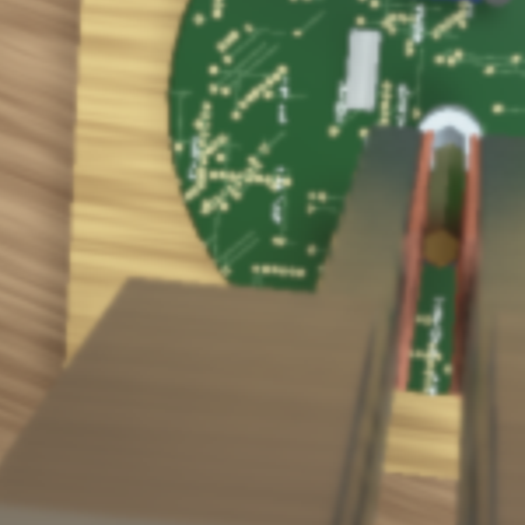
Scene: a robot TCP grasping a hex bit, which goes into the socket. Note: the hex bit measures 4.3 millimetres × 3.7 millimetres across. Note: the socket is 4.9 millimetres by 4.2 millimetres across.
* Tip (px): x=449, y=158
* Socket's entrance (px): x=448, y=143
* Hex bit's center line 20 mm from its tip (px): x=445, y=204
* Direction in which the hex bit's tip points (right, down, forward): [0.06, -0.28, 0.96]
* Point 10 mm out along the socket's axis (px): x=447, y=156

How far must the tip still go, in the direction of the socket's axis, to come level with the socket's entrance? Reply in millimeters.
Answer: Unclear from nearly end-on: about 0 to 13 mm. A side view would settle it.
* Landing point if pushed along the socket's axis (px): x=450, y=147
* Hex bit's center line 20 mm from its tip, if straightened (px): x=446, y=188

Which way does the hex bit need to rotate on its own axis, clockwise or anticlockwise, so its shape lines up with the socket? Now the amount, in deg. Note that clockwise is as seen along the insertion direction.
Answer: 0 deg

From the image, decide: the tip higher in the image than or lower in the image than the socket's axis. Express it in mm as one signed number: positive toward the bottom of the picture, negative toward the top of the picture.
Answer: +0.5

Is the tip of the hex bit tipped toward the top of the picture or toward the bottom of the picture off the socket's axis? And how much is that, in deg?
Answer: Up, 5 deg

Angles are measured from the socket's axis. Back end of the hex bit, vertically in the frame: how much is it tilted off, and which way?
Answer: 5°, down
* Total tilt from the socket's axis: 5 deg
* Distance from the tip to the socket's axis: 0.6 mm
